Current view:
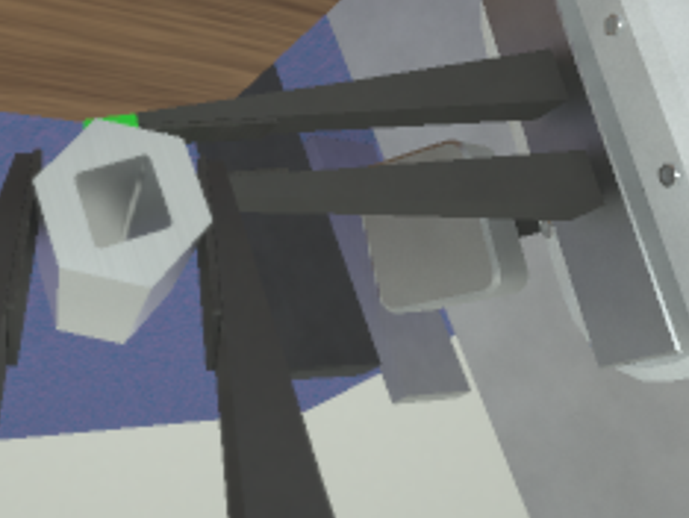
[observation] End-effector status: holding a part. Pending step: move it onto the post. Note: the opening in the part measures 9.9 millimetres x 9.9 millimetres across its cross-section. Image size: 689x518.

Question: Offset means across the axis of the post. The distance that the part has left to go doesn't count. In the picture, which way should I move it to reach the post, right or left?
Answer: right
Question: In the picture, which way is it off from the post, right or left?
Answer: left
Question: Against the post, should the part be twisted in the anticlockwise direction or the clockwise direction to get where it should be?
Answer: clockwise
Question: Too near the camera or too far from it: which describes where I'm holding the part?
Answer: Too near the camera.
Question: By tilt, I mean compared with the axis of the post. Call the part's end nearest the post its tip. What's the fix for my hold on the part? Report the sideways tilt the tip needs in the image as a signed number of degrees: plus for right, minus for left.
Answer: 3.3°
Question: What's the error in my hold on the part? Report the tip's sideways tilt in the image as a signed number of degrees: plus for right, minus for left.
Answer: -3.3°
